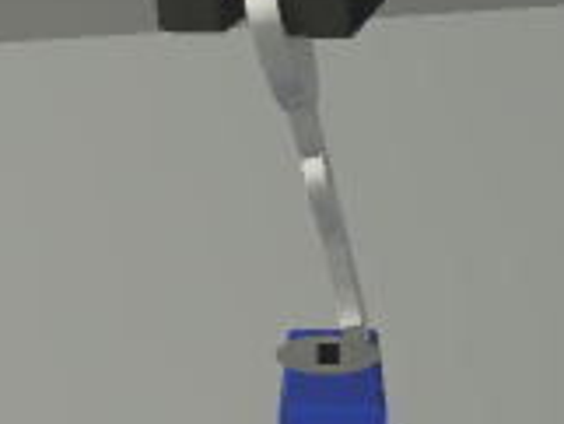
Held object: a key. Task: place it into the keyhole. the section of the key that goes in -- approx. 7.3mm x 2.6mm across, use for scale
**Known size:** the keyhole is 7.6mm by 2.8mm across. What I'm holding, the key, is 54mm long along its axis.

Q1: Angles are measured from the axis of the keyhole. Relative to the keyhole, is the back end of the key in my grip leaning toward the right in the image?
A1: No
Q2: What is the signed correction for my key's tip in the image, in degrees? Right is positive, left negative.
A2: -13.6°
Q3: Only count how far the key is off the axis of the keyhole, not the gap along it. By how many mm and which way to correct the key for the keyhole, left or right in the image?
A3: 3.9 mm left
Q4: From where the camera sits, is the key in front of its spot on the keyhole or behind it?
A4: behind
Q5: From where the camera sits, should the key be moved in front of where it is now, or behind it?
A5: in front
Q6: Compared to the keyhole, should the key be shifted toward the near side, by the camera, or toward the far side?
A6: Toward the near side, 3.5 mm.
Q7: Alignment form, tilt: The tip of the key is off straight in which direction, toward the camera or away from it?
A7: The tip is off straight by 3.8° toward the camera.
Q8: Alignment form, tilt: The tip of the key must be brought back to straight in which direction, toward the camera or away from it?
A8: The tip must be brought back 3.8° away from the camera.
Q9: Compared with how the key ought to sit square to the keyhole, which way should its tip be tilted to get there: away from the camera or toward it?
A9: Away from the camera
